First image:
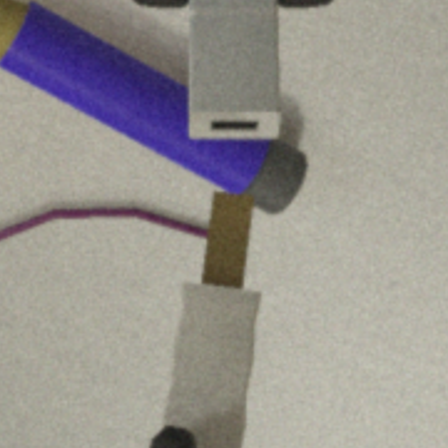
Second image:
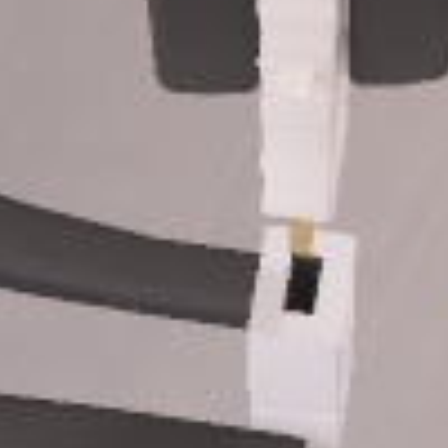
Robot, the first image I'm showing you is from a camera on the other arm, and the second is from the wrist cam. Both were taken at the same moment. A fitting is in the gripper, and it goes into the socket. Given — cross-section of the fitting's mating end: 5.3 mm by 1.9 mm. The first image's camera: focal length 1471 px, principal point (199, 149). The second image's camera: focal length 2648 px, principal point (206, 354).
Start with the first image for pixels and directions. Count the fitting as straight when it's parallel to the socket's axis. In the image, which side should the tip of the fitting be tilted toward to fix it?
Left
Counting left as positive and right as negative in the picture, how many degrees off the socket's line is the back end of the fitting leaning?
8°
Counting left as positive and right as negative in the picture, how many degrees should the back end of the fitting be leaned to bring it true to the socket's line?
-8°
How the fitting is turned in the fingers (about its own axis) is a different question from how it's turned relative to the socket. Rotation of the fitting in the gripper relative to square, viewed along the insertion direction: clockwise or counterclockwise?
Clockwise
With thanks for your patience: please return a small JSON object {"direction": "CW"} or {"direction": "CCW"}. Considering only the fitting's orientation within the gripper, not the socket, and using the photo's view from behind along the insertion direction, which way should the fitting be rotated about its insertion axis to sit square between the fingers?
{"direction": "CCW"}
